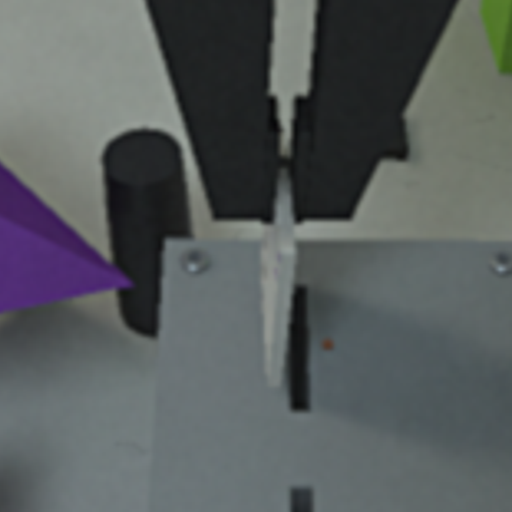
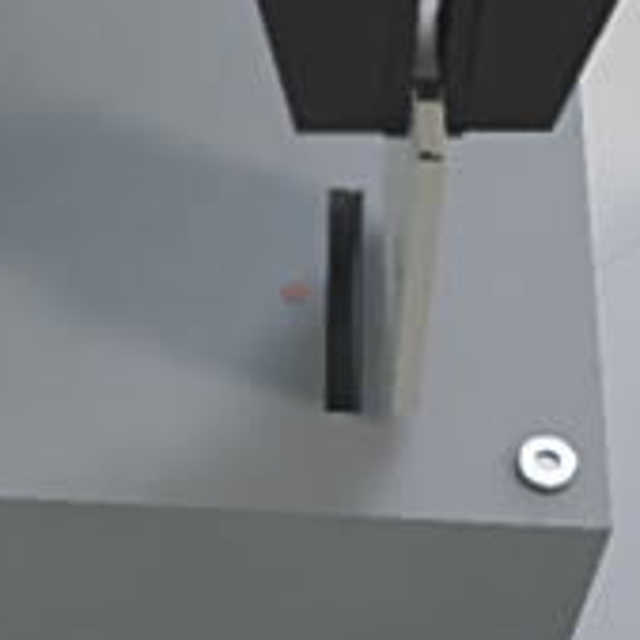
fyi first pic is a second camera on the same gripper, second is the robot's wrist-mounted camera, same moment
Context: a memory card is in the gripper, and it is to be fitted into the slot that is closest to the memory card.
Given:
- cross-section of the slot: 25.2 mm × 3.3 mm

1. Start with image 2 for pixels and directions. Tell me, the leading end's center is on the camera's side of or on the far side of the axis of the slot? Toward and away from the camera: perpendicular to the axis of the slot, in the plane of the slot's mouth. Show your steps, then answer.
Image 2: leading end at (399, 302), slot at (345, 295)
Image 1: leading end at (270, 324), slot at (298, 345)
Let g be the gap along the axis, d the offset away from image 2's camera, and s the offset to the right in image 2
s ≈ 4.8 mm
In image 2 it looks 0.1 mm out along the axis: 0.61 g + 0.79 d - 0.02 s = 0.1
In image 1 it looks 3.1 mm out along the axis: 0.59 g - 0.8 d + 0.04 s = 3.1
Solving: g = 2.6 mm, d = -1.7 mm
Answer: camera's side
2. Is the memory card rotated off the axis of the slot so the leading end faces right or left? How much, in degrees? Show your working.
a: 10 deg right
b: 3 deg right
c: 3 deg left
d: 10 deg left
Leading end at (399, 302)
30 mm back along its center line: (421, 61)
If it were straight, that would be at (439, 64)
The difference has a component of 18.0 px left
At about 13.15 px/mm, that's 18.0 / 13.15 = 1.4 mm
Its back end leans asin(1.4 / 30) = 3° that way, so its leading end points right
Answer: b
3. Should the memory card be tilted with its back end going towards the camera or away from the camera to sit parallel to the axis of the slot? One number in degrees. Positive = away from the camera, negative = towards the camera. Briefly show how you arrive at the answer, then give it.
If it were straight, the memory card would be seen about 38° from end-on
It's seen about 38° from end-on
Its back end leans 38 - 38 = 0°
Answer: 0
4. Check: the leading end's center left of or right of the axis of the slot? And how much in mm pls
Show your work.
Leading end at (399, 302), slot at (345, 295)
Gap along the axis ≈ 2.5 mm
Pushed straight in, it lands at (396, 319)
Its miss has a component of 53.9 px right
Scale that way ≈ 11.17 px/mm
Offset = 53.9 / 11.17 = 4.8 mm
Answer: right, 4.8 mm
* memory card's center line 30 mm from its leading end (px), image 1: (282, 195)
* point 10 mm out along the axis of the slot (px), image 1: (300, 306)
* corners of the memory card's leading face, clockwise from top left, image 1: (260, 267), (273, 267), (280, 386), (267, 386)
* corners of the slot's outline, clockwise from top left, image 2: (328, 187), (363, 189), (362, 412), (325, 410)
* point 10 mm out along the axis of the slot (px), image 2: (354, 225)
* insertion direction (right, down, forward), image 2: [-0.03, 0.55, 0.83]
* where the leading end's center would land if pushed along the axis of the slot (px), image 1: (270, 333)
